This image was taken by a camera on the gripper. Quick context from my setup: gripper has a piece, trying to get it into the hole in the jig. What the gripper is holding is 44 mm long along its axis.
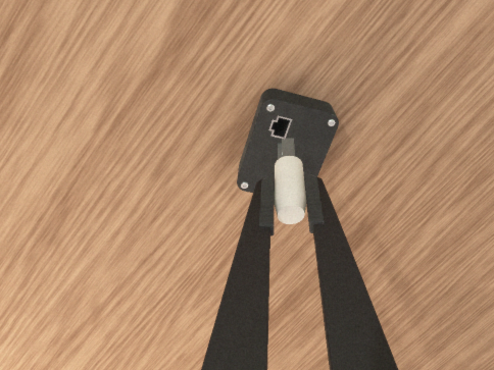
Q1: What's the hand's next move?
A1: Swing the piece's tail end 2.6° right and 5.3° to the near side, pivoting on its tip. Twist it 18.2° clockwise, as seen from its tail end. Move the piece 2.4 mm left and 3.7 mm to the near side. Then push it straight in.
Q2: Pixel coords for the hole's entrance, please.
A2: [281, 127]
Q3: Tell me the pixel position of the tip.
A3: [287, 146]
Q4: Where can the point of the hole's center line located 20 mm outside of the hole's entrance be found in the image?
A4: [283, 146]
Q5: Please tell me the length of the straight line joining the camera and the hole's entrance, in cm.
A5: 18.3 cm
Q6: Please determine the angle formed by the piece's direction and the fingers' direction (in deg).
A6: 0.0
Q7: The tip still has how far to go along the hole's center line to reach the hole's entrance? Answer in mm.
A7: 14.6 mm
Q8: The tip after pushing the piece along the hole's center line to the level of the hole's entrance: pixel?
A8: [286, 132]
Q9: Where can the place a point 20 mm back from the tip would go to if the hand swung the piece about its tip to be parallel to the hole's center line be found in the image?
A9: [290, 169]
